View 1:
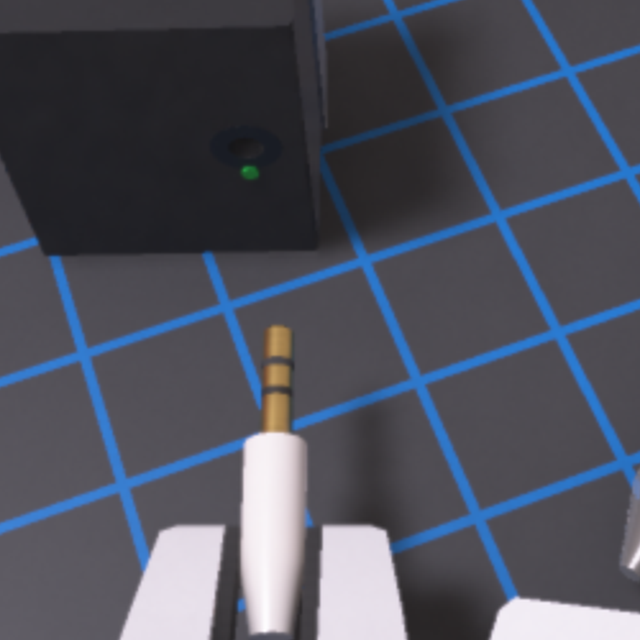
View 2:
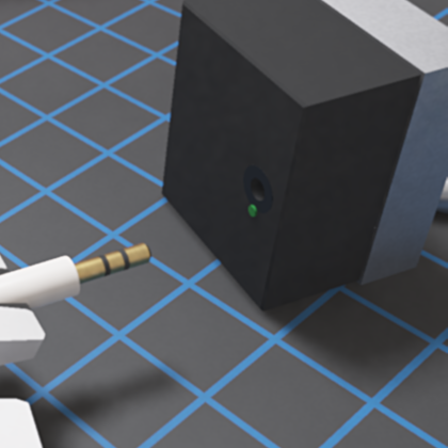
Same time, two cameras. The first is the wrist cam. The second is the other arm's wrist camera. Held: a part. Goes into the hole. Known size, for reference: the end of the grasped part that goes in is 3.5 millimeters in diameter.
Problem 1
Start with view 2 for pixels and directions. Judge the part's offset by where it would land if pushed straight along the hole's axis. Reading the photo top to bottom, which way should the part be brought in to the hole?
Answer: Toward the top
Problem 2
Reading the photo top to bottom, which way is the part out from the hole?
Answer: Toward the bottom
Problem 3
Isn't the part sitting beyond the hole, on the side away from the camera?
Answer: No
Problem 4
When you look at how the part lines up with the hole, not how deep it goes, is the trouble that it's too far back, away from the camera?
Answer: No
